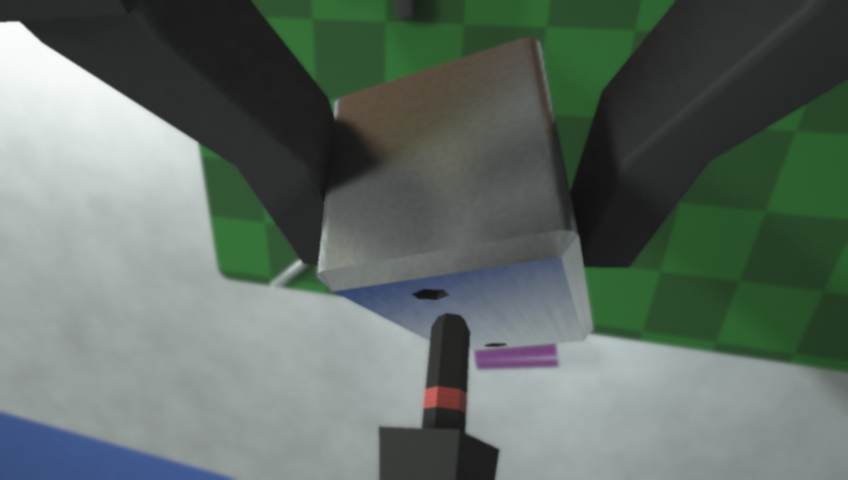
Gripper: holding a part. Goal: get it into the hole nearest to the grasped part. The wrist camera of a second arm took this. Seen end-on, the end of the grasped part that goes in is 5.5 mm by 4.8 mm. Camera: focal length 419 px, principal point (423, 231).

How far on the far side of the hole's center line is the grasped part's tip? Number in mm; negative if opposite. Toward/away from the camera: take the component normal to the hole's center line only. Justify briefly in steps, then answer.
Tip at (451, 318), hole at (430, 294)
Gap along the axis ≈ 4.1 mm
Pushed straight in, it lands at (450, 290)
Its miss has a component of 4.0 px to the near side
Scale that way ≈ 2.08 px/mm
Offset = 4.0 / 2.08 = 1.9 mm
Answer: -1.9
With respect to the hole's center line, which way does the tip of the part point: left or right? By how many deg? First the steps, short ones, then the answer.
Tip at (451, 318)
10 mm back along its center line: (446, 391)
If it were straight, that would be at (455, 393)
The difference has a component of 8.7 px left
At about 7.72 px/mm, that's 8.7 / 7.72 = 1.1 mm
Its back end leans asin(1.1 / 10) = 6° that way, so its tip points right
Answer: 6° right
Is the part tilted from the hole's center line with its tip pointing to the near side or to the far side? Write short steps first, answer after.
If it were straight, the part would be seen about 76° from end-on
It's seen about 69° from end-on
Its back end leans 76 - 69 = 7° to the near side, so its tip points to the far side
Answer: Far side
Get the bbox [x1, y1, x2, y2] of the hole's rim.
[412, 289, 449, 299]
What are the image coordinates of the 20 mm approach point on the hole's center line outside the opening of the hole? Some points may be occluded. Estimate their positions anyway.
(434, 444)
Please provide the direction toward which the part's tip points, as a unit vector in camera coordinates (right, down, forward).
[0.10, -0.84, 0.54]
